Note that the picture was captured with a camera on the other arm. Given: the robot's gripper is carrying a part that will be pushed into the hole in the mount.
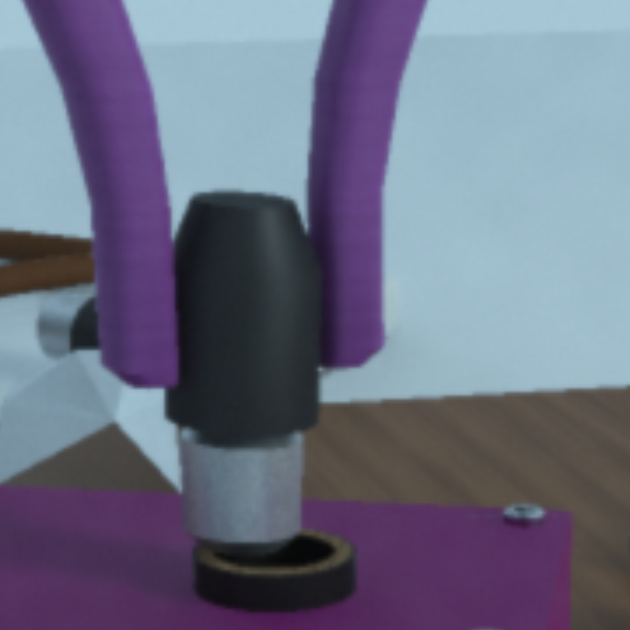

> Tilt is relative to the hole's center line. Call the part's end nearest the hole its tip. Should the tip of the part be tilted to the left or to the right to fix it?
The tip should be tilted to the right.

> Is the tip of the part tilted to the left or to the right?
The tip is tilted to the left.

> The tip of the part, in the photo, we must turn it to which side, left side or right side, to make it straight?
right

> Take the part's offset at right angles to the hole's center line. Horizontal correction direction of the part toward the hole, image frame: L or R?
R
